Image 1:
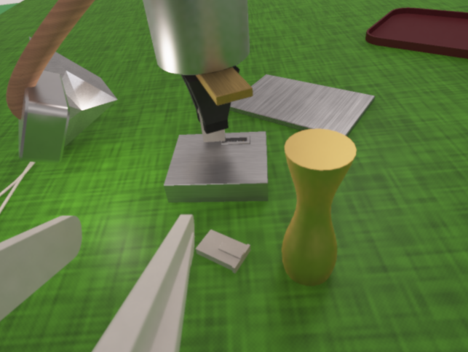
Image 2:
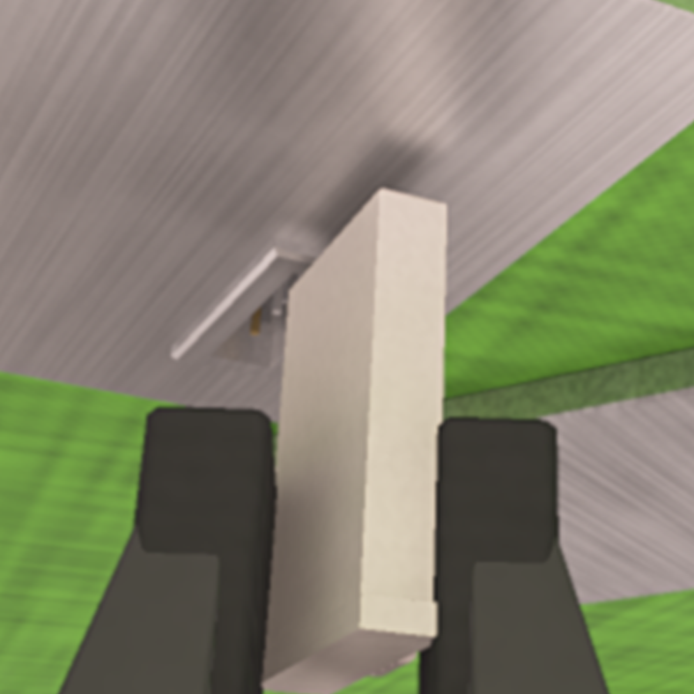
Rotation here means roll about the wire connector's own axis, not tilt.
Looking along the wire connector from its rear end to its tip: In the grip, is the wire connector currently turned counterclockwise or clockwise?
Clockwise

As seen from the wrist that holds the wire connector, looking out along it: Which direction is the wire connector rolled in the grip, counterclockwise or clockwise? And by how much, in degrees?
21° clockwise
